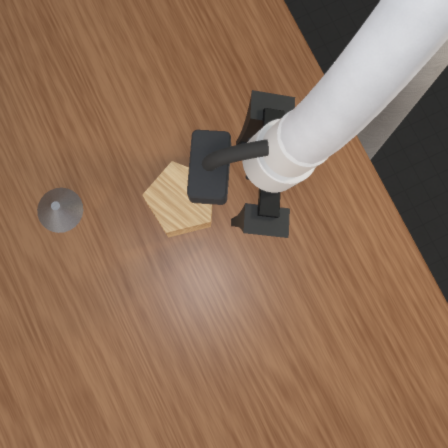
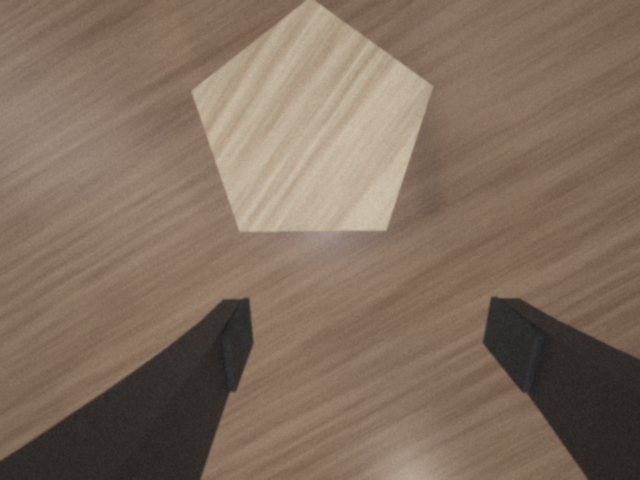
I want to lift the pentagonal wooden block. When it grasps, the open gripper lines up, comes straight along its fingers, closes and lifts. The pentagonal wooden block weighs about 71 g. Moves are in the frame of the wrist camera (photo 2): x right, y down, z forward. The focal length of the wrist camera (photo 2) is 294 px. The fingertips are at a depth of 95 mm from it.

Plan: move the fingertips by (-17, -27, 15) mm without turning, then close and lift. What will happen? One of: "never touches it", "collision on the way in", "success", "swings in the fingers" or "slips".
success

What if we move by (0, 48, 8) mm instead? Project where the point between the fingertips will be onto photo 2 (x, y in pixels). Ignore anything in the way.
(364, 451)

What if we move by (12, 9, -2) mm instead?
(405, 349)
